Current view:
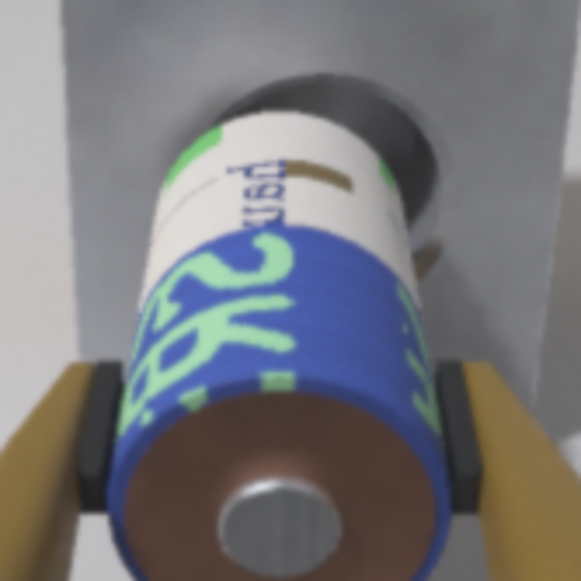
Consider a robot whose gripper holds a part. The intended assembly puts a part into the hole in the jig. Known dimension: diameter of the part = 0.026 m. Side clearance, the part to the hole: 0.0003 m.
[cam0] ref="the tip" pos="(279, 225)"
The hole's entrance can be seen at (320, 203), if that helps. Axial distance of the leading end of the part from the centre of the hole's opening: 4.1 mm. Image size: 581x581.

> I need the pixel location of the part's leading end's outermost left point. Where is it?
(157, 236)
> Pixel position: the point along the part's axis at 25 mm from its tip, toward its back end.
(279, 348)
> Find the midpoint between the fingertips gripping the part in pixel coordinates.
(279, 380)
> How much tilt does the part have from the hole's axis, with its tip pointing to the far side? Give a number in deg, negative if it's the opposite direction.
0
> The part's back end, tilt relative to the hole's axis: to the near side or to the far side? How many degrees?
0°
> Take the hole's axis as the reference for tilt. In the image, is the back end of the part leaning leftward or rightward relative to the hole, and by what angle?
Leftward, 2°
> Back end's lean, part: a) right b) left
b
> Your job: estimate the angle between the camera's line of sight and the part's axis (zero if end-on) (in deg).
26°
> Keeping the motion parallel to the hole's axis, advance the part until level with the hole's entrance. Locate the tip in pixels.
(278, 209)
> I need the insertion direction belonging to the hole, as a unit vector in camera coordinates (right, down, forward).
[-0.03, -0.54, 0.84]
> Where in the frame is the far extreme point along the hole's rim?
(330, 310)
